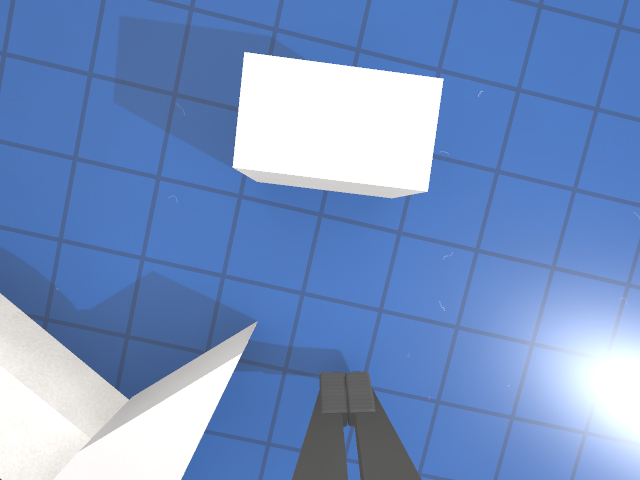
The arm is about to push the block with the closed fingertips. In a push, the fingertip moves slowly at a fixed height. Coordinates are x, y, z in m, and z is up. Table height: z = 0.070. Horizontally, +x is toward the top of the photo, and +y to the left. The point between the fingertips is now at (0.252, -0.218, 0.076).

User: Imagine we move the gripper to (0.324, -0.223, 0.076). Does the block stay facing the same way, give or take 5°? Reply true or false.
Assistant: false

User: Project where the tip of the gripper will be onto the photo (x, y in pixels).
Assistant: (361, 160)

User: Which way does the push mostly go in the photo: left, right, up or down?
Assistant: up

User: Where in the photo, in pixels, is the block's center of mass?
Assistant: (333, 139)
